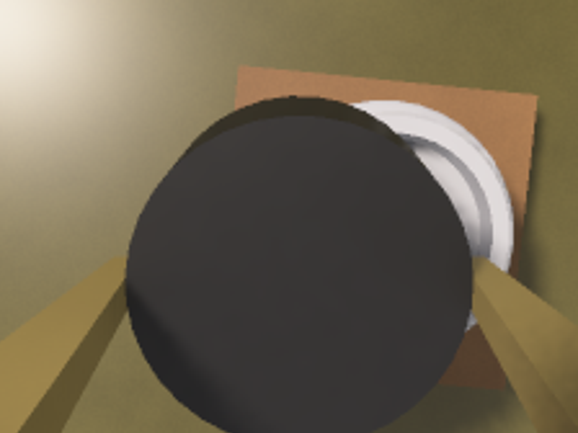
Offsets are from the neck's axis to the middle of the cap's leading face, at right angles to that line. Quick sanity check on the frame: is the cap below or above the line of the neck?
Below

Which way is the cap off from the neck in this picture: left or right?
left

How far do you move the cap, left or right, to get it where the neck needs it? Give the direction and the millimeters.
19 mm right

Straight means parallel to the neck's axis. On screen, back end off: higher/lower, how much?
Lower, 13°

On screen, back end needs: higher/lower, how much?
Higher, 13°

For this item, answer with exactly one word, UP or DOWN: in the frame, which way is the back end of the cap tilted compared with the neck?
DOWN
